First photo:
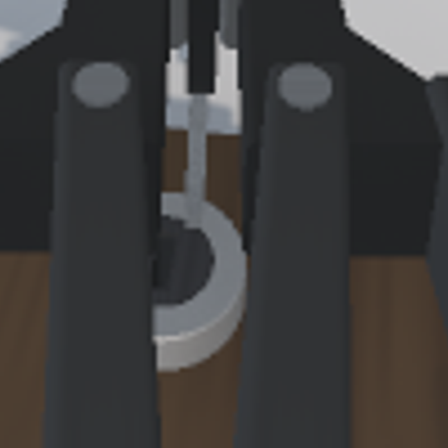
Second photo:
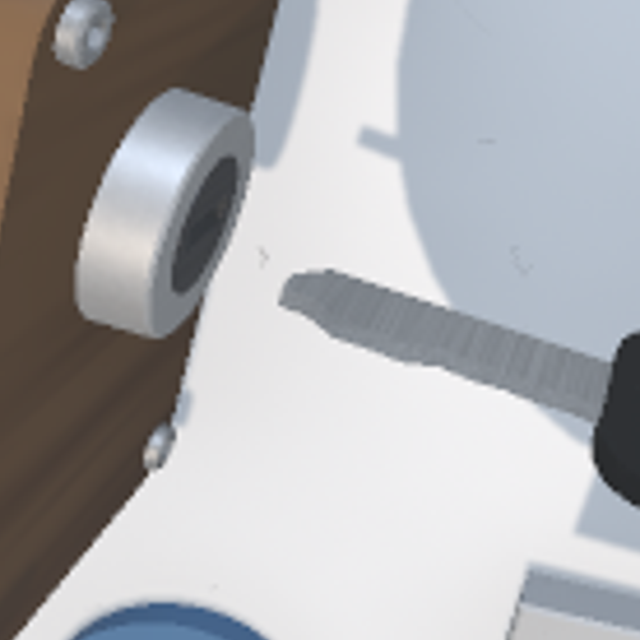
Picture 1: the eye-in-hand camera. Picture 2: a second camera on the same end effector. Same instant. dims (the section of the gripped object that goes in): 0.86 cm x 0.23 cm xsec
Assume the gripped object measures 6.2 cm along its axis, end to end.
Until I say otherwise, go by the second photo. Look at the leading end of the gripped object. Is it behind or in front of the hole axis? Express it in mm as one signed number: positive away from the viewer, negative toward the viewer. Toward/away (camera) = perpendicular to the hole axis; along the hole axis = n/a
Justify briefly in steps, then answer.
The second photo: tip at (284, 289), hole at (205, 224)
The first photo: tip at (193, 221), hole at (163, 260)
Let g be the gap along the axis, d the offset away from the second photo's camera, and s the offset downward in the second photo
s ≈ 3.8 mm
In the second photo it looks 9.0 mm out along the axis: 0.97 g + 0.25 d = 9.0
In the first photo it looks 4.3 mm across the axis (right is positive): 0.61 d + 0.79 s = 4.3
Solving: g = 8.7 mm, d = 2.1 mm
Answer: 2.1
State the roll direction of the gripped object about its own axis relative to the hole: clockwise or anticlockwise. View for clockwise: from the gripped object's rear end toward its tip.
anticlockwise
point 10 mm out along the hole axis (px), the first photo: (163, 211)
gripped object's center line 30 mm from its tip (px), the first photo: (200, 59)
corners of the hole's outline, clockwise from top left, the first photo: (159, 231), (178, 233), (167, 290), (147, 287)
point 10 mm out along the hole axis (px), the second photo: (306, 256)
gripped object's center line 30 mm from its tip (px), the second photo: (568, 382)
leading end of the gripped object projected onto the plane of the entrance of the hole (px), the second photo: (196, 262)
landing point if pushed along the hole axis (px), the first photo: (193, 263)
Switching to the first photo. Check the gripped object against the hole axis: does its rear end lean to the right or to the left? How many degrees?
right, 1 degree
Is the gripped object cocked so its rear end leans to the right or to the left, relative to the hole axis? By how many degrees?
right, 1 degree
